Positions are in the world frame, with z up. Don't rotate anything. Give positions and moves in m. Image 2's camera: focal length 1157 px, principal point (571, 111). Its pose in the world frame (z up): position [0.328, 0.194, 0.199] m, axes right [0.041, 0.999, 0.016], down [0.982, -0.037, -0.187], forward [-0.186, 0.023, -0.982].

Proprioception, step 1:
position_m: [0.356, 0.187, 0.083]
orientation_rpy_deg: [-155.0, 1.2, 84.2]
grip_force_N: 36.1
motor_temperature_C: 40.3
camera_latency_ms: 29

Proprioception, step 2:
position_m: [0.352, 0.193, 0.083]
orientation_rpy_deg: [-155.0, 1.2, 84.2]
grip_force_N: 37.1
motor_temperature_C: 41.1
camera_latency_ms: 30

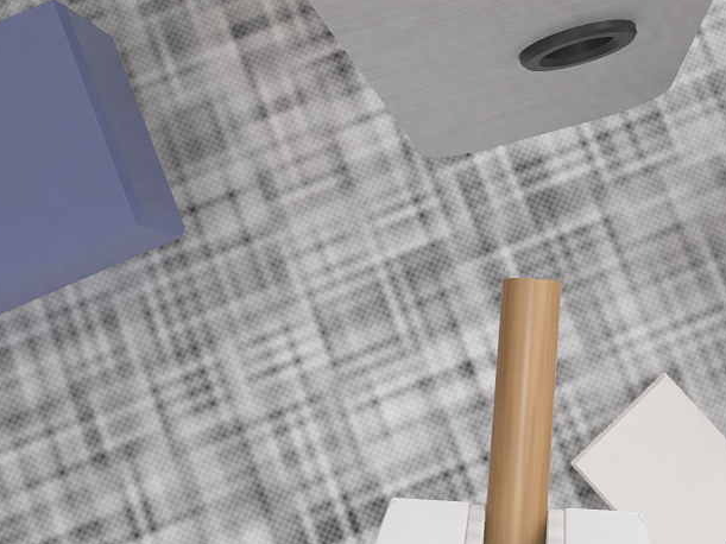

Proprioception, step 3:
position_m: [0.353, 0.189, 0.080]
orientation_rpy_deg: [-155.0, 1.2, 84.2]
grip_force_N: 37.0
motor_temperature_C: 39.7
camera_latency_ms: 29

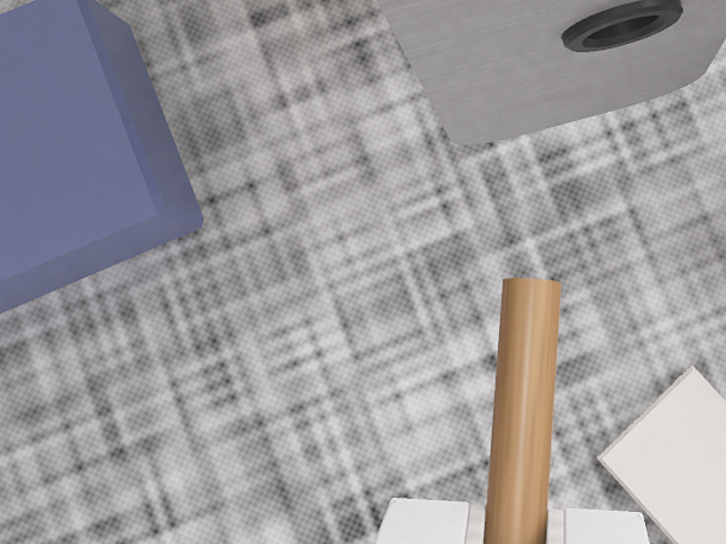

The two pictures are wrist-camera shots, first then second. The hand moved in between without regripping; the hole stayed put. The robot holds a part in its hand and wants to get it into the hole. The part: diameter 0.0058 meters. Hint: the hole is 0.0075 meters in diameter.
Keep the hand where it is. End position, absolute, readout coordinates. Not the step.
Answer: [0.353, 0.189, 0.080]
